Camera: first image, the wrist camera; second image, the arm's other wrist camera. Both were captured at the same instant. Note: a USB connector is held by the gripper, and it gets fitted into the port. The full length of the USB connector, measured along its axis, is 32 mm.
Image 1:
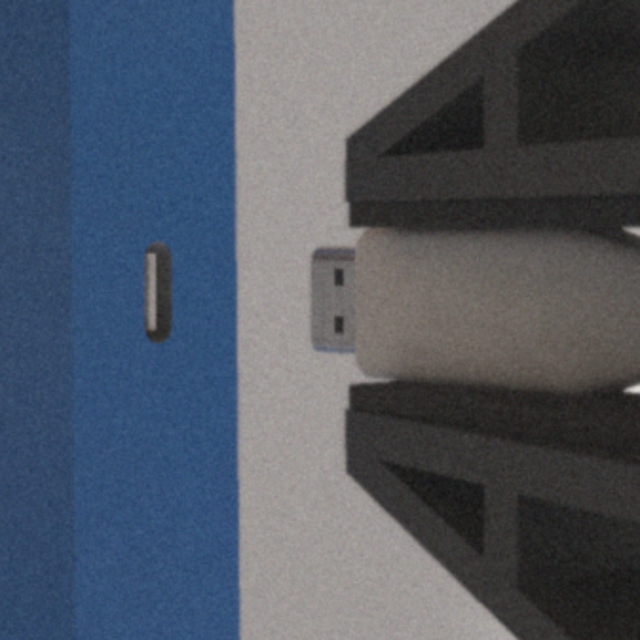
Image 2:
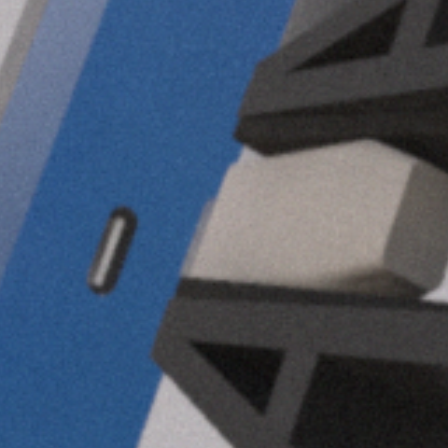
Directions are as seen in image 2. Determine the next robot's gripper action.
It's lined up and straight, so push it straight in.
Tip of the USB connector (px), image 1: (319, 299)
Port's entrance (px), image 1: (158, 292)
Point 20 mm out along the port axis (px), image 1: (321, 298)
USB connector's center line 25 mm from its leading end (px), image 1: (582, 310)
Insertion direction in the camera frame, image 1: [-0.70, 0.00, 0.71]
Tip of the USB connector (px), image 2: (204, 243)
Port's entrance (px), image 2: (112, 250)
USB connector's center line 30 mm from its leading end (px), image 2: (405, 227)
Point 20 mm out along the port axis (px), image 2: (206, 243)
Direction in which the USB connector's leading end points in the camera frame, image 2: [-0.42, 0.08, 0.91]
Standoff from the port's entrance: 20 mm
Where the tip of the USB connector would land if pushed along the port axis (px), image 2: (112, 250)
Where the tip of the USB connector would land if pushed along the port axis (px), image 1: (158, 292)
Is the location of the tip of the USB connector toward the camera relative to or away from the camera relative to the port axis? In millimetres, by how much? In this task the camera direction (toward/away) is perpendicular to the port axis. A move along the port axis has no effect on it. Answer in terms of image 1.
0 mm
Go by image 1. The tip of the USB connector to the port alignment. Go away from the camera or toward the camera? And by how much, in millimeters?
0 mm
